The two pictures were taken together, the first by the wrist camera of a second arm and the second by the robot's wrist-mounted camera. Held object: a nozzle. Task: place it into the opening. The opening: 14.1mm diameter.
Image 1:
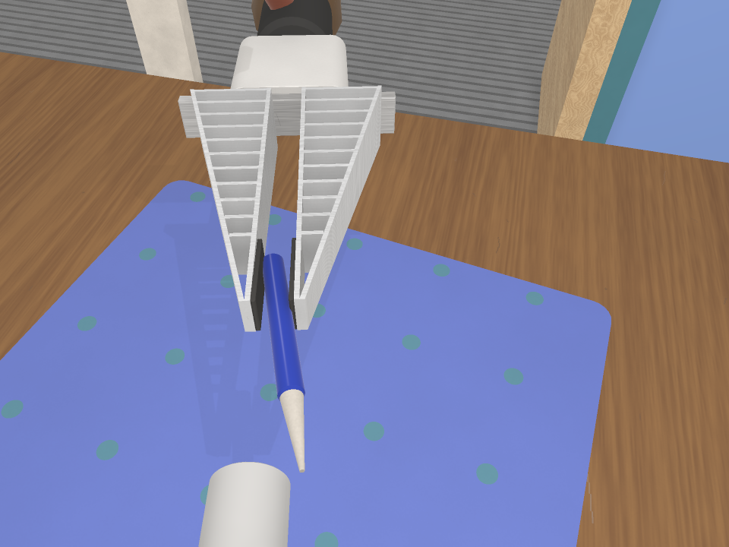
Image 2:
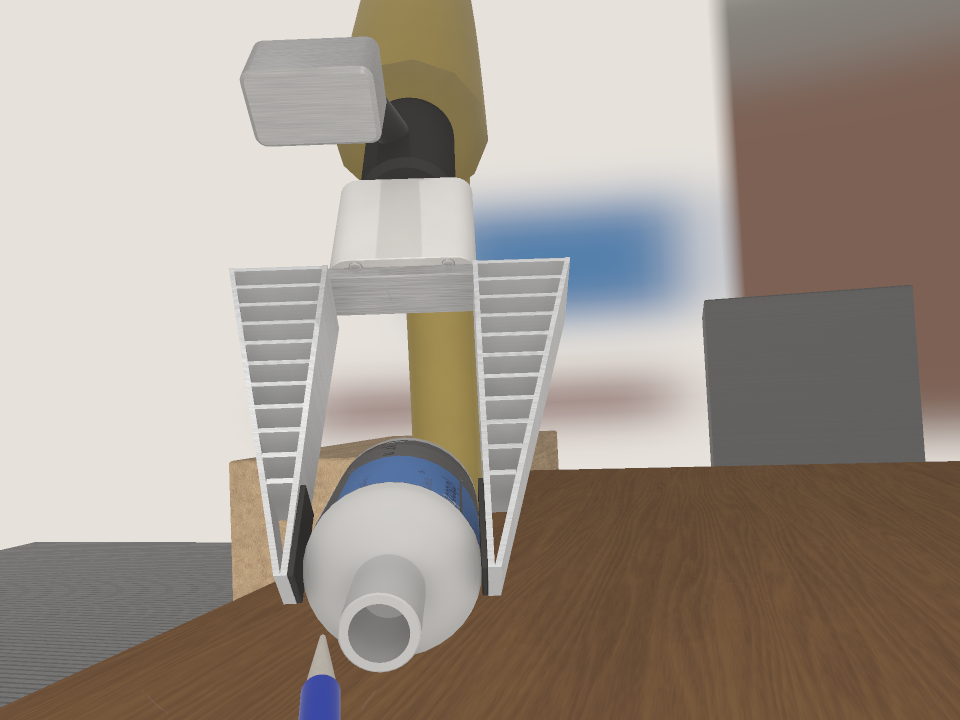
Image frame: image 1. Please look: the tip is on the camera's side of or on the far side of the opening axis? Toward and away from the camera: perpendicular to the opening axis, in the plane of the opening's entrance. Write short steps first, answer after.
Image 1: tip at (302, 471), opening at (250, 484)
Image 2: tip at (322, 637), opening at (379, 633)
Let g be the gap along the axis, d the offset away from image 1's camera, and s the offset to the right in image 1
s ≈ 12.1 mm
In image 1 it looks 3.6 mm out along the axis: 0.85 g - 0.53 d + 0.02 s = 3.6
In image 2 it looks 3.1 mm out along the axis: 0.45 g + 0.83 d + 0.33 s = 3.1
Solving: g = 2.5 mm, d = -2.4 mm
Final answer: Camera's side
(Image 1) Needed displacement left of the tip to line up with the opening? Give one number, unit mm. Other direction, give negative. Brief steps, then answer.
Tip at (302, 471), opening at (250, 484)
Gap along the axis ≈ 2.4 mm
Pushed straight in, it lands at (301, 479)
Its miss has a component of 51.2 px right
Scale that way ≈ 4.23 px/mm
Offset = 51.2 / 4.23 = 12.1 mm
Final answer: 12.1
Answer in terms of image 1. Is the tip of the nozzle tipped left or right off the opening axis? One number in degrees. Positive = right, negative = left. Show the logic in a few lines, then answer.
Tip at (302, 471)
50 mm back along its center line: (282, 328)
If it were straight, that would be at (307, 326)
The difference has a component of 25.1 px left
At about 3.3 px/mm, that's 25.1 / 3.3 = 7.6 mm
Its tail end leans asin(7.6 / 50) = 9° that way, so its tip points right
Final answer: 9
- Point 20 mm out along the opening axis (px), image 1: (257, 416)
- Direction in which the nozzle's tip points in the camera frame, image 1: [0.20, 0.62, -0.76]
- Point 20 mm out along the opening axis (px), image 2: (369, 679)
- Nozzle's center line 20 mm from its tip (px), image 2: (321, 682)
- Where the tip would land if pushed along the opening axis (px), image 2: (324, 632)
